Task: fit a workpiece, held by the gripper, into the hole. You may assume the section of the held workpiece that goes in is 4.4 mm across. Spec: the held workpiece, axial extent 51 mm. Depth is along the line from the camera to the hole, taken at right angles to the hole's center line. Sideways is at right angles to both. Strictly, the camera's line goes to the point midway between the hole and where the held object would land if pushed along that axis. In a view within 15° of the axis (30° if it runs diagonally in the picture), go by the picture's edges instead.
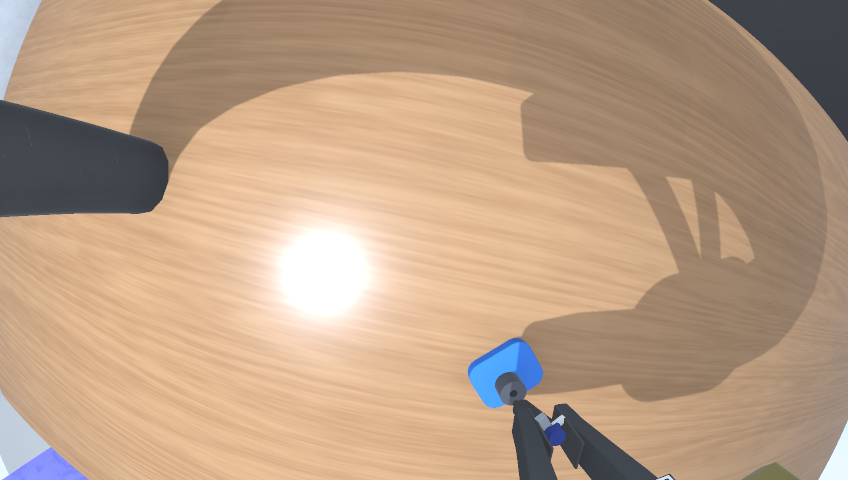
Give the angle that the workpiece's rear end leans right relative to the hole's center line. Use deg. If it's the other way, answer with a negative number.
10

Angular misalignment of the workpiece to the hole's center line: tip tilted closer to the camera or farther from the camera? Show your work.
Tip at [516, 403]
50 mm back along its center line: [556, 437]
If it were straight, that would be at [544, 452]
The difference has a component of 6.3 px closer to the camera
At about 1.46 px/mm, that's 6.3 / 1.46 = 4.3 mm
Its rear end leans asin(4.3 / 50) = 5° that way, so its tip points farther from the camera
Answer: Farther

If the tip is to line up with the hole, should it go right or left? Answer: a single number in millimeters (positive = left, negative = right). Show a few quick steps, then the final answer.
Tip at [516, 403], hole at [513, 393]
Gap along the axis ≈ 12.1 mm
Pushed straight in, it lands at [510, 394]
Its miss has a component of 2.7 px left
Scale that way ≈ 1.62 px/mm
Offset = 2.7 / 1.62 = 1.7 mm
Answer: -1.7

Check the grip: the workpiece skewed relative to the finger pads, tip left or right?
Left
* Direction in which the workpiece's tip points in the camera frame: [-0.13, 0.11, 0.98]
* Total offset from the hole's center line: 1.9 mm
